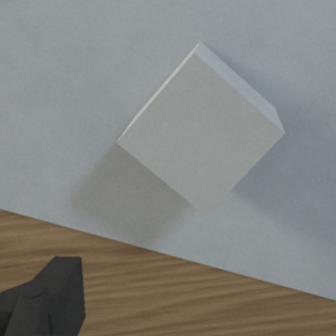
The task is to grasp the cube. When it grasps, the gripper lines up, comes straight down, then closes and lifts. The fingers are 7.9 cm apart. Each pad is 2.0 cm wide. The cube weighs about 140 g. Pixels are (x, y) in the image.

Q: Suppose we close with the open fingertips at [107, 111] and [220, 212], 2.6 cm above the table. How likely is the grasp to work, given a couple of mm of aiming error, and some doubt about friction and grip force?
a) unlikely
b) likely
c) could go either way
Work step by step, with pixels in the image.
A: Way in: clear.
The fingers overlap it by 2.8 cm from their tips.
Width at the pads: 5.5 cm
Once gripped, the pads press on it about 5° from head-on.
Weight: about 140 g
Center of mass: [202, 123], 2.6 cm horizontally from the middle of where it's gripped
The pads can hold that.
Answer: b
